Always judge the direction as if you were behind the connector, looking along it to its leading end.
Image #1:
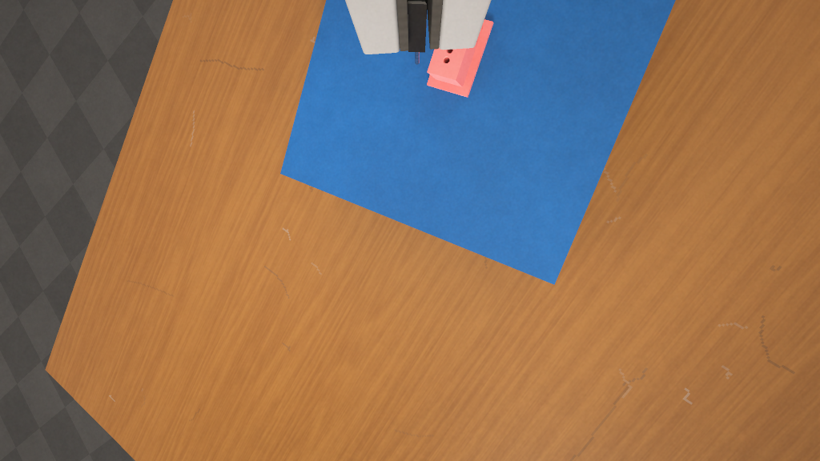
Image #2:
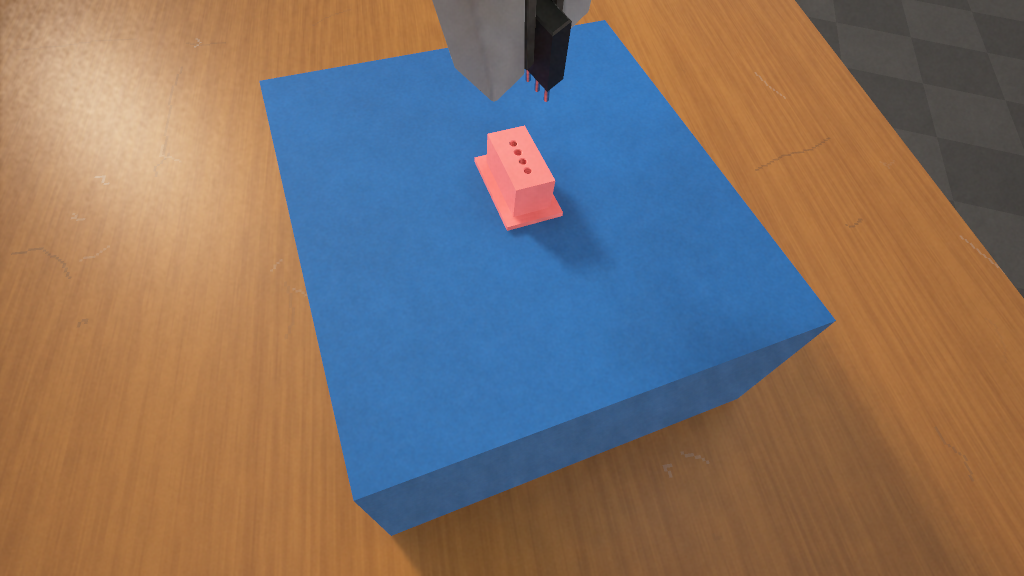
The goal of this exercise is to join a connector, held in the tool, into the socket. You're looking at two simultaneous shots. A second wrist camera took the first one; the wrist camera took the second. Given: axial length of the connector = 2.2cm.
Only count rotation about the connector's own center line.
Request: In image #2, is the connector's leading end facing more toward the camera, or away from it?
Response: away
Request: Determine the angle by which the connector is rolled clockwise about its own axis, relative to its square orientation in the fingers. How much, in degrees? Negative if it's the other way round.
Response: 6
